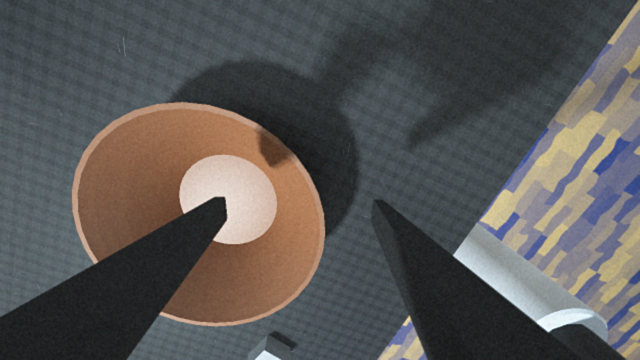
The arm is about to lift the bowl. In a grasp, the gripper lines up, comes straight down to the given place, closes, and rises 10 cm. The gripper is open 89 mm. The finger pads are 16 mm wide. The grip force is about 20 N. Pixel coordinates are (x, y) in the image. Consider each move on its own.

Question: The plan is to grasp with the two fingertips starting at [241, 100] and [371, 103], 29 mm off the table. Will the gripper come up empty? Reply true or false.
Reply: true

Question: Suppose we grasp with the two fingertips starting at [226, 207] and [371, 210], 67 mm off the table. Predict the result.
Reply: The fingers miss it, and close on air.
